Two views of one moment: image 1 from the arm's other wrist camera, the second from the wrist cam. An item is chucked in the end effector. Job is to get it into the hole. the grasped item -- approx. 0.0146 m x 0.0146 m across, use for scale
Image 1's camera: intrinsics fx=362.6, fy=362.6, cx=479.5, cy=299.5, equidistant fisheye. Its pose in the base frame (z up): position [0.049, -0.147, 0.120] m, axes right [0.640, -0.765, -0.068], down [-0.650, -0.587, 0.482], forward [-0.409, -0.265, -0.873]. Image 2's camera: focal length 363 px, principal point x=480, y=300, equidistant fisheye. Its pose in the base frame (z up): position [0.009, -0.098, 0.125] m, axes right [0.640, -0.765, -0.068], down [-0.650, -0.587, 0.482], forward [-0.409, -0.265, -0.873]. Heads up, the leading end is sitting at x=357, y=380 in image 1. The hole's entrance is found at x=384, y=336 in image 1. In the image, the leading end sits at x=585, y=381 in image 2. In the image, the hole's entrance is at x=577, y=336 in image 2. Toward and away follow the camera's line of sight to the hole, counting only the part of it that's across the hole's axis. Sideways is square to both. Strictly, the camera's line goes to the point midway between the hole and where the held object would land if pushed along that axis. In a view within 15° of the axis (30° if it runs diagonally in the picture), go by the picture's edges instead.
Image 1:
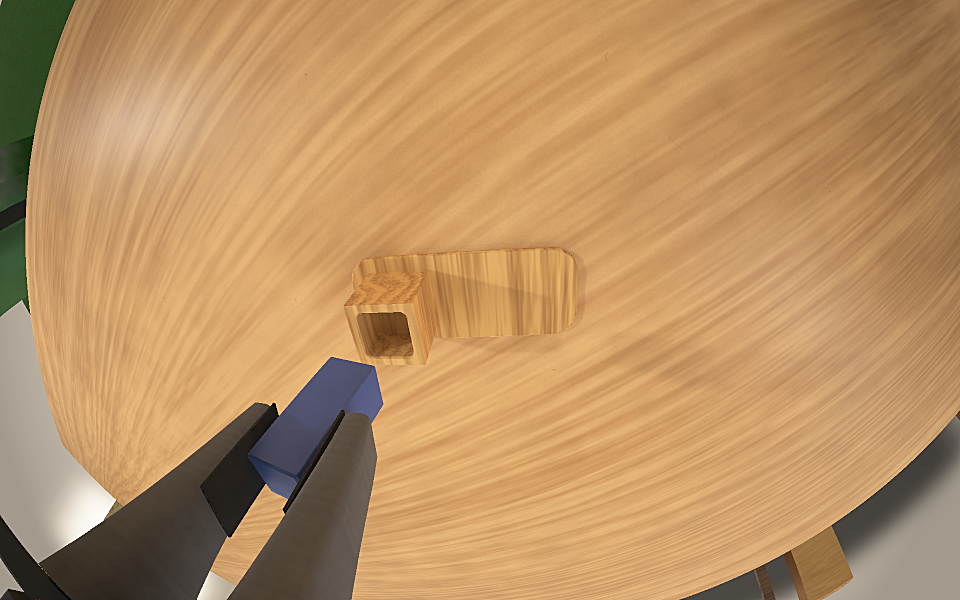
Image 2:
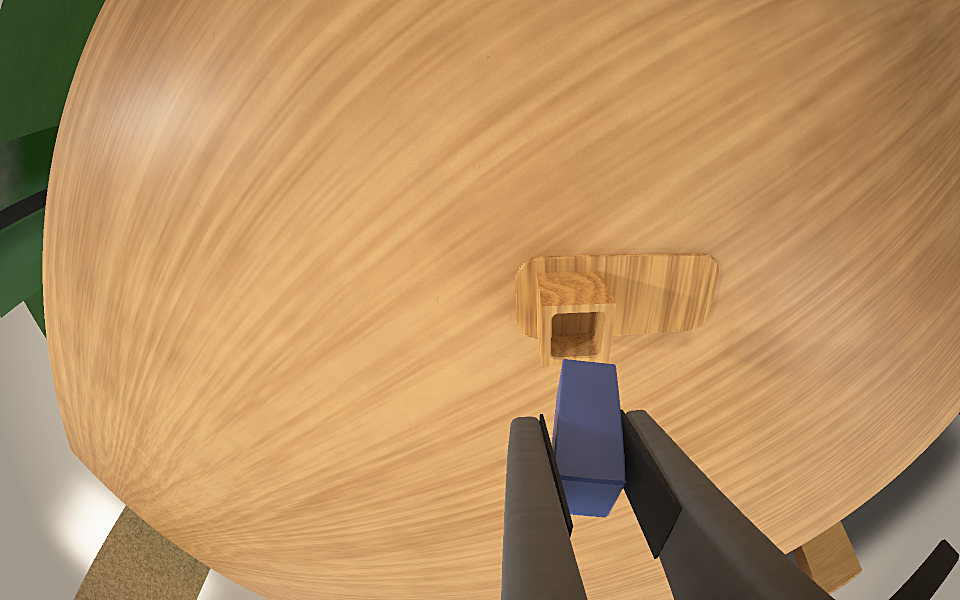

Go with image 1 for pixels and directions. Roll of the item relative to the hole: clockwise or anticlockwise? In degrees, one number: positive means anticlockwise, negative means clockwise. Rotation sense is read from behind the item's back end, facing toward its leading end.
-4
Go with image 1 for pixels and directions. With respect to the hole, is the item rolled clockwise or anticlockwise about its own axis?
clockwise
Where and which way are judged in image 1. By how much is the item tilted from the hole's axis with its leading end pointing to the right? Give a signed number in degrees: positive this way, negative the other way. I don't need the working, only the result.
8
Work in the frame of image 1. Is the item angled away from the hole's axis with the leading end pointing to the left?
no
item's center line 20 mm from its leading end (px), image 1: x=320, y=430
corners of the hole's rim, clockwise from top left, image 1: x=354, y=314, x=405, y=312, x=414, y=357, x=367, y=357
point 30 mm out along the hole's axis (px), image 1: x=354, y=399
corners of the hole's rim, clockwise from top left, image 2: x=552, y=314, x=605, y=312, x=600, y=356, x=550, y=358
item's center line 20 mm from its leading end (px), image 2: x=584, y=435
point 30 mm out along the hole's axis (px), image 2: x=594, y=400
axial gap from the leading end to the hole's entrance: 0.023 m
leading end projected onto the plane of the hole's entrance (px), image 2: x=573, y=334
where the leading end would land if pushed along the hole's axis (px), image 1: x=380, y=334
